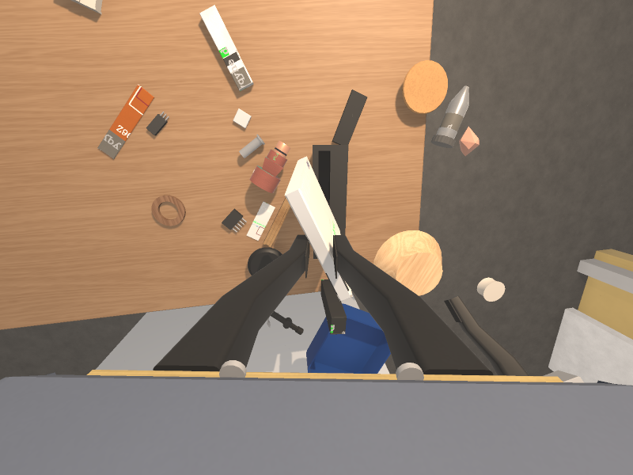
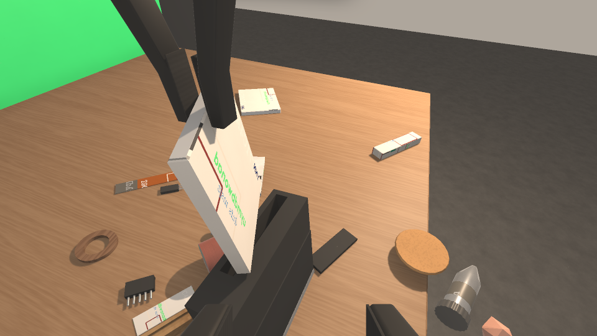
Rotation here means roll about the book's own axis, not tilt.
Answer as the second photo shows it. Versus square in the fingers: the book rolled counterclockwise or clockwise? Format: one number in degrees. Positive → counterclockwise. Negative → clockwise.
24
